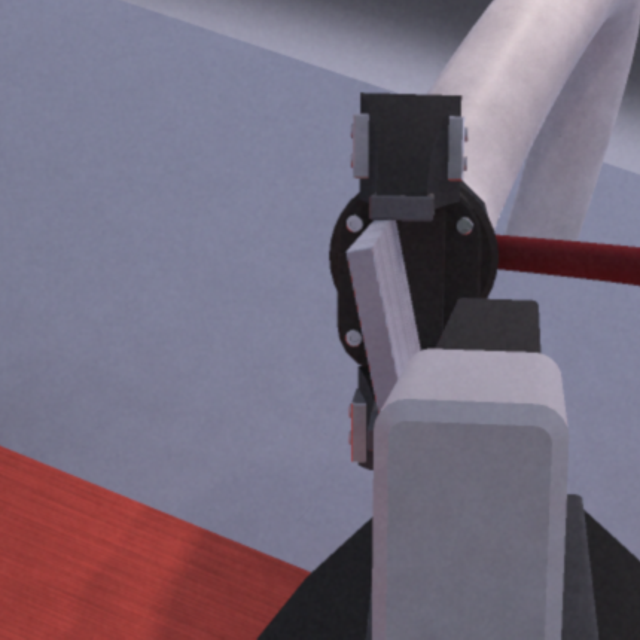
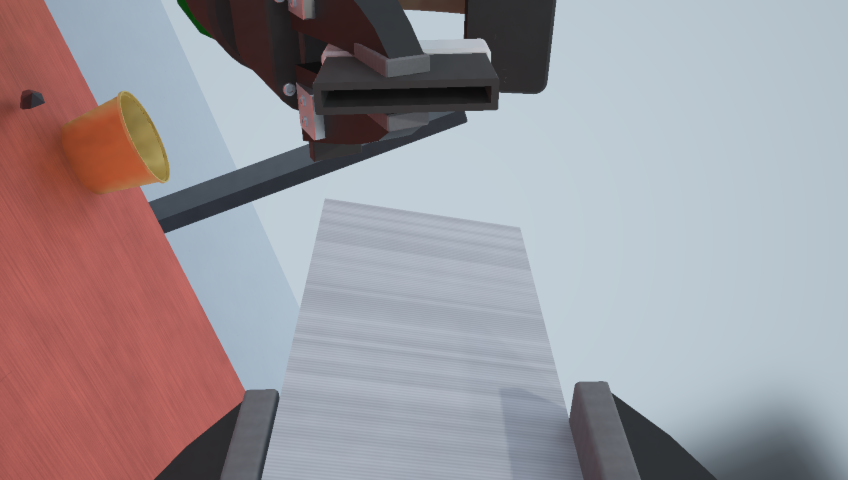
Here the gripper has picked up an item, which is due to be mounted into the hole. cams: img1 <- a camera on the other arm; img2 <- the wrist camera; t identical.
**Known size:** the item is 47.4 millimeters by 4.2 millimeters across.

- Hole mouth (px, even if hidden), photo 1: (491, 520)
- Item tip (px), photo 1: (387, 394)
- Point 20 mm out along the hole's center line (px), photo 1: (497, 463)
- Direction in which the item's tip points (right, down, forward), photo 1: [0.05, 0.14, -0.99]
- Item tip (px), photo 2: (422, 219)
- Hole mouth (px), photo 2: (406, 96)
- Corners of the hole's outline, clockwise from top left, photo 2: (320, 90), (491, 86), (491, 103), (322, 107)
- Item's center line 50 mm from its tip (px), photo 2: (426, 372)
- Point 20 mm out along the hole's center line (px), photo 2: (406, 118)
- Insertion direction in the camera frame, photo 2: [-0.02, -0.48, 0.88]
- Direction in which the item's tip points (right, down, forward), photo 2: [-0.01, -0.56, 0.83]
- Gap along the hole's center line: 41.0 mm
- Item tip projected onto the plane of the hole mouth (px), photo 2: (419, 157)
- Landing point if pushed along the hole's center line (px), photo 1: (335, 486)
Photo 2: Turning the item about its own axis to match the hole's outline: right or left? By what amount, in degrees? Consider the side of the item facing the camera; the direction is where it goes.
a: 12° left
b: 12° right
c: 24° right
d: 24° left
a
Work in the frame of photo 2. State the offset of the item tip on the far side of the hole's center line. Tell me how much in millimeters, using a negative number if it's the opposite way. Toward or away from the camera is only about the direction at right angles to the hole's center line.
18.4
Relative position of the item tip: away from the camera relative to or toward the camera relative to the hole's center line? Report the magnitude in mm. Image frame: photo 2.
Away, 18.4 mm
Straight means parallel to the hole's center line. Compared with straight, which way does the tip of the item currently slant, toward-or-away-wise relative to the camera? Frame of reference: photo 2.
Toward the camera
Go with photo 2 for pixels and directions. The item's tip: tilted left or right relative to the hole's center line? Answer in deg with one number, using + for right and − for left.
1
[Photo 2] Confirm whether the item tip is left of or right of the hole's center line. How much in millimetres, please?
Right, 3.4 mm
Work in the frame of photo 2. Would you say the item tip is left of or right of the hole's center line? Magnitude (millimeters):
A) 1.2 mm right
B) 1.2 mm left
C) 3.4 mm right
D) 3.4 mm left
C
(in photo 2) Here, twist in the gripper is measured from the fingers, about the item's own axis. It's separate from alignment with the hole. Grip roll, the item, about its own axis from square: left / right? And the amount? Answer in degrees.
Right, 12°
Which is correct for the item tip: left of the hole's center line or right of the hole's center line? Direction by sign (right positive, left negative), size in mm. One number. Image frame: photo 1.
-18.6
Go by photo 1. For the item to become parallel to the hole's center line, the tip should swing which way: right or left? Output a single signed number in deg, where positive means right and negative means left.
-5
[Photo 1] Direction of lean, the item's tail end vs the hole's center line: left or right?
Left
